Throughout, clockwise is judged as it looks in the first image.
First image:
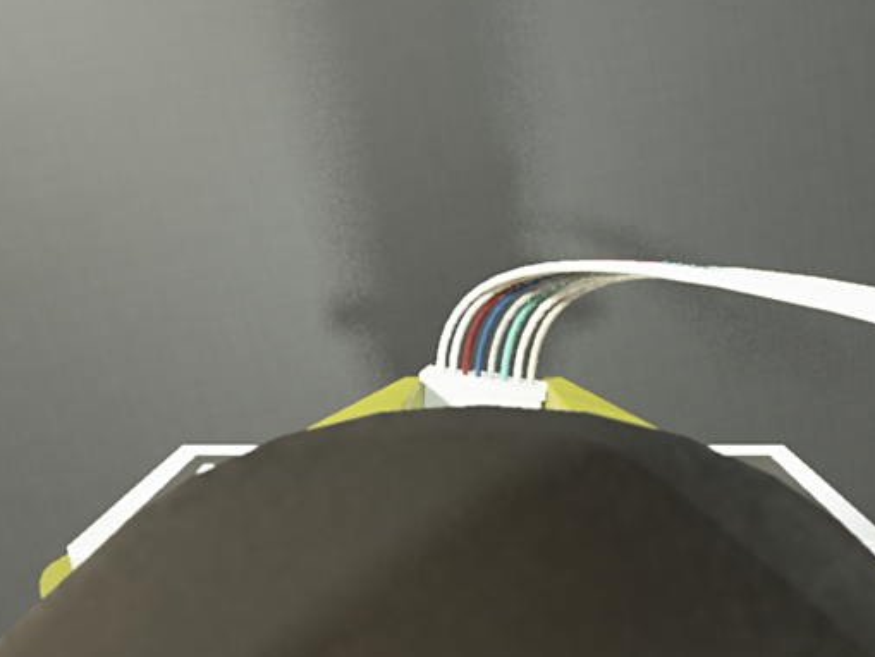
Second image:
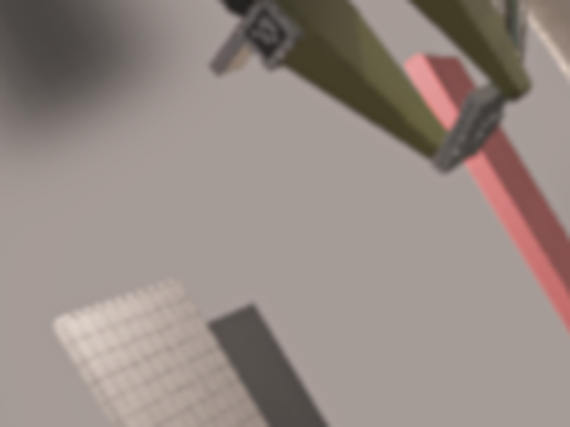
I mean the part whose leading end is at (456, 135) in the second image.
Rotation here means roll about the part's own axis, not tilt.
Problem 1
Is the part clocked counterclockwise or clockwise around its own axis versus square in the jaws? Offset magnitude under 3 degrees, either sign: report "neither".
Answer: Clockwise

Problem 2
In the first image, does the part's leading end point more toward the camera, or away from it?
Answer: Away
